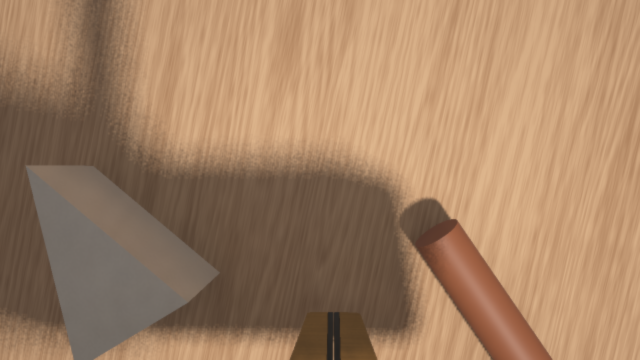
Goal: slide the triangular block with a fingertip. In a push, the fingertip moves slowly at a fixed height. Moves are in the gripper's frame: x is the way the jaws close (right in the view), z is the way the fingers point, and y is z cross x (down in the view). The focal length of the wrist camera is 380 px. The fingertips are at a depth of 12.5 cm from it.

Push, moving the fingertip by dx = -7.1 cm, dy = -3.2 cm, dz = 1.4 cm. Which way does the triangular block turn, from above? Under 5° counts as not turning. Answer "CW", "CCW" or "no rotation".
CCW
